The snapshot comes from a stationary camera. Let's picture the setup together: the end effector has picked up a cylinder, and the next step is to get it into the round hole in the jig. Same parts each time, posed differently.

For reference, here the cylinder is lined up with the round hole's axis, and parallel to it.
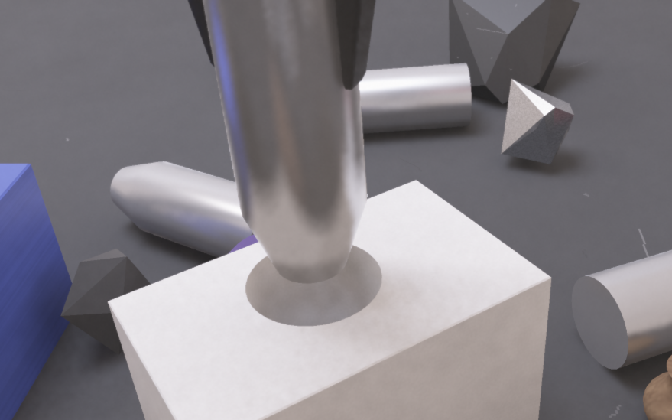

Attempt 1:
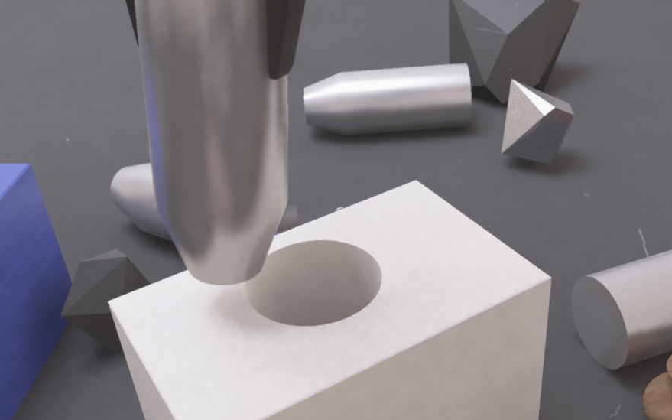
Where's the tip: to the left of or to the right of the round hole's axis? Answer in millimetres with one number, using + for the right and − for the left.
-21.3

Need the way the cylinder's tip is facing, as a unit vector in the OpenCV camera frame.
[-0.04, 0.86, 0.50]

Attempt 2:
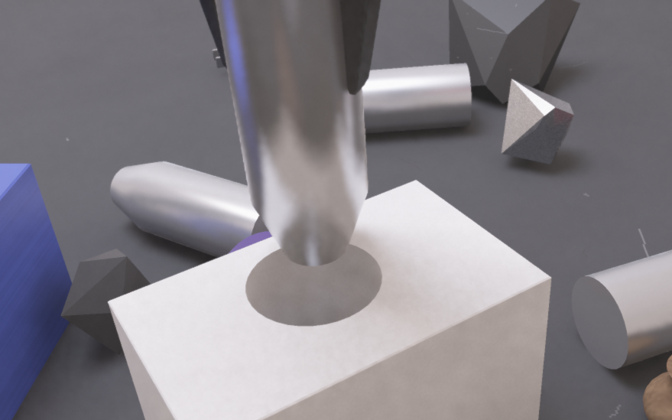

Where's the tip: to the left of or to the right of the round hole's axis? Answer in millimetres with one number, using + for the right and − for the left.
1.6

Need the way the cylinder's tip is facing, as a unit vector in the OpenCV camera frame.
[0.06, 0.77, 0.63]
